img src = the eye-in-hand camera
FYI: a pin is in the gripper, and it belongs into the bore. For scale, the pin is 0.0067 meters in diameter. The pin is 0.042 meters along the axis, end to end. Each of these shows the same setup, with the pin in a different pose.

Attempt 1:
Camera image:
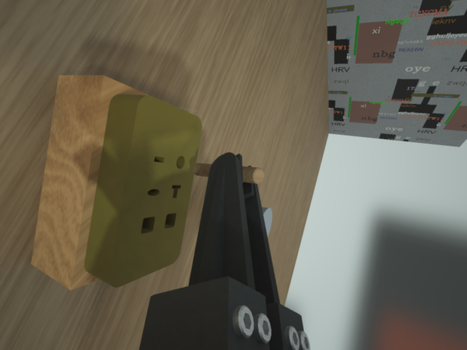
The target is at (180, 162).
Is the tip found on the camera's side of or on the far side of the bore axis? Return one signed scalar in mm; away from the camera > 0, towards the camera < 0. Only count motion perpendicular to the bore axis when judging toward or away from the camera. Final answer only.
0.3
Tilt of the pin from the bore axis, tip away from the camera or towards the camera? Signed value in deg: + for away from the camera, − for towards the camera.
19.4
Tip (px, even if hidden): (197, 169)
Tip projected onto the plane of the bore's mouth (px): (180, 165)

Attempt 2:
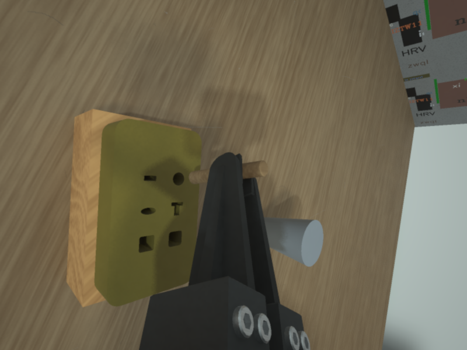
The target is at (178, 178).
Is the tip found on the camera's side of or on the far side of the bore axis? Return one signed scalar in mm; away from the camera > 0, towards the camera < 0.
0.8
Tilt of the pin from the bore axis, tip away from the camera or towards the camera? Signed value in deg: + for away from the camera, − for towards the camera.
-6.5
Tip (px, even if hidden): (193, 177)
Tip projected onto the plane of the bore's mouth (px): (180, 176)

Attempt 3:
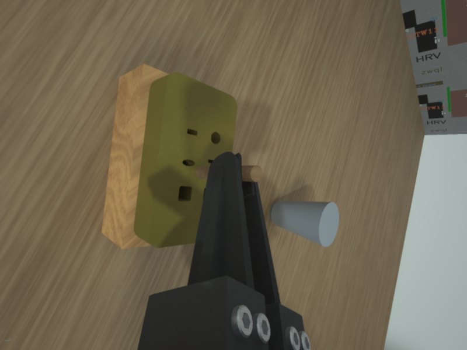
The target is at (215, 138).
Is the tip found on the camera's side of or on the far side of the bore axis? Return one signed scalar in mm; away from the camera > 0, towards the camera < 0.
-12.9
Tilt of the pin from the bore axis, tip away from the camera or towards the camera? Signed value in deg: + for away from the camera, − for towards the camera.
4.6
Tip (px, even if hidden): (200, 172)
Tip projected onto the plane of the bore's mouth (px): (196, 171)

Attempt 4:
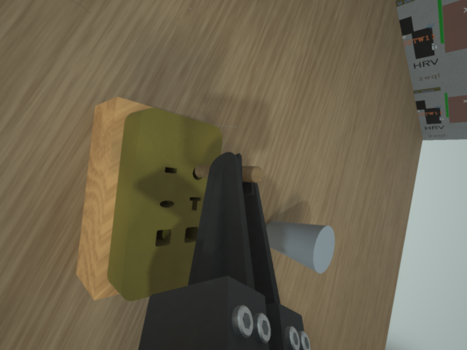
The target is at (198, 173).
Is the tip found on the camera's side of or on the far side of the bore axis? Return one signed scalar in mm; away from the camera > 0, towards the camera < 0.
0.5
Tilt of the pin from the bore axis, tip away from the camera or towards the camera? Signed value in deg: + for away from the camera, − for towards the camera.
3.6
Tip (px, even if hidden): (199, 171)
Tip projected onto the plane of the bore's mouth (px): (199, 170)

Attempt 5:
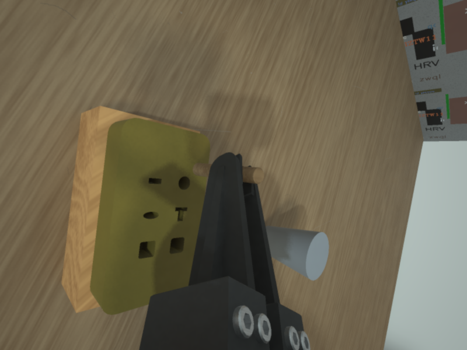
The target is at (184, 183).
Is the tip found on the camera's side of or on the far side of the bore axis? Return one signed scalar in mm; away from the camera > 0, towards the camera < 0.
4.6
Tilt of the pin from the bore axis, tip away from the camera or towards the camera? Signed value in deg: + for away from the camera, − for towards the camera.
0.0
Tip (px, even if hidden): (197, 169)
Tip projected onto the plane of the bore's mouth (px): (193, 168)

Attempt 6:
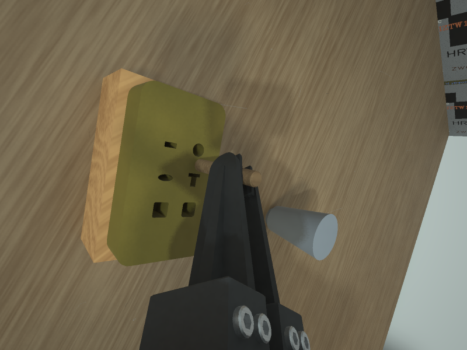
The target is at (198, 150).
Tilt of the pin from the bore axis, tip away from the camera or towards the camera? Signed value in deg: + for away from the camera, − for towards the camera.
0.2
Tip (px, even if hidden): (199, 165)
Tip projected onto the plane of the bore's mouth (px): (197, 164)
